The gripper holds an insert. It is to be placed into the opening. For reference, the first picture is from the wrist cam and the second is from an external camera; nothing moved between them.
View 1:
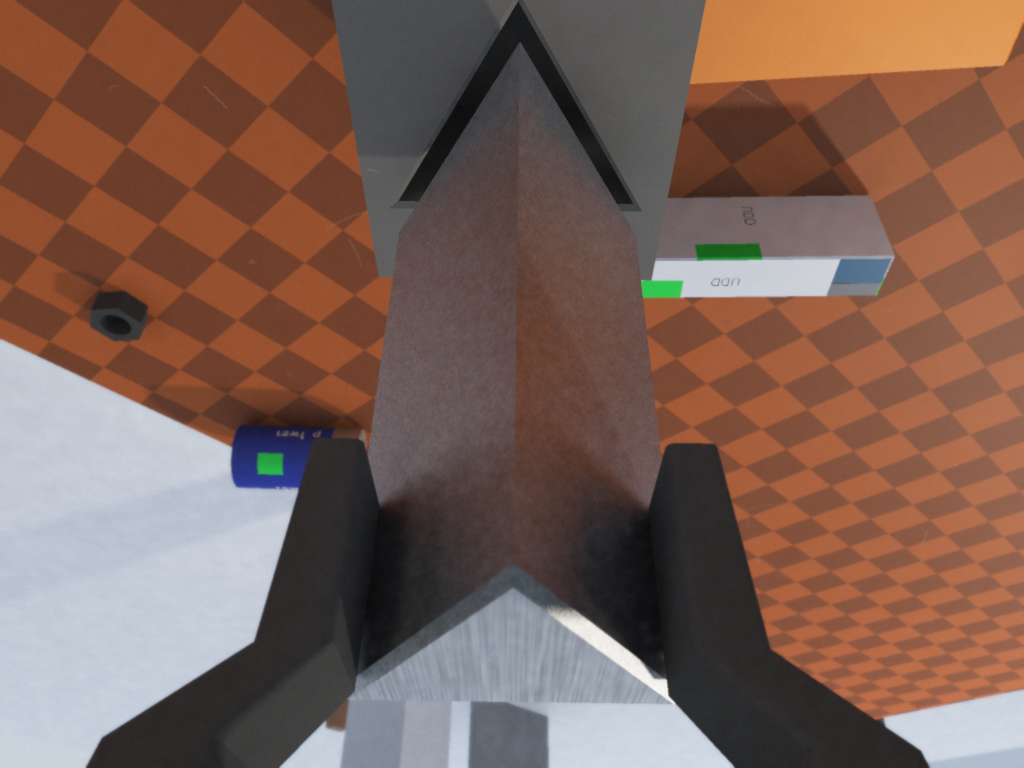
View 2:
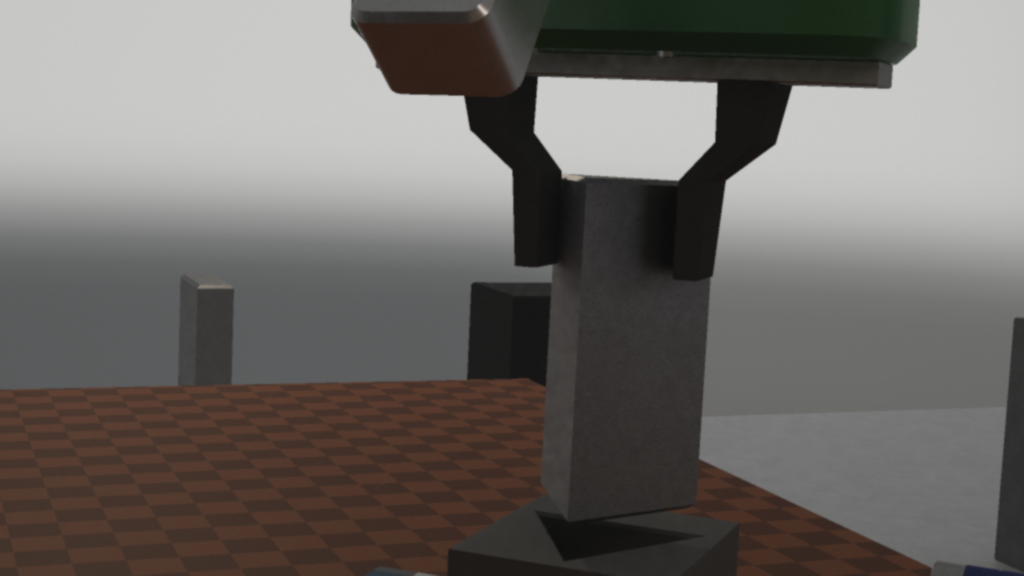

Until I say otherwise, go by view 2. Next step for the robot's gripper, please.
It's lined up and straight, so push it straight in.
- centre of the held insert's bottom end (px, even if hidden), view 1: (518, 174)
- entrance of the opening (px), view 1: (516, 148)
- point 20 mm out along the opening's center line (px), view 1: (515, 222)
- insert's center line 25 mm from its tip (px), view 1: (516, 278)
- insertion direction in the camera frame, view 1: [0.01, -0.78, 0.62]
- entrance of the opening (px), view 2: (600, 535)
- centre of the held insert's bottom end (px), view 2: (601, 506)
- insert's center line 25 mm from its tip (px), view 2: (606, 411)
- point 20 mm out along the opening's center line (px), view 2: (604, 459)
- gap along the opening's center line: 7.5 mm
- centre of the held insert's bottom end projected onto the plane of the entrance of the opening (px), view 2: (599, 534)
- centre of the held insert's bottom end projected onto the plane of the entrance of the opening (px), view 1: (518, 148)
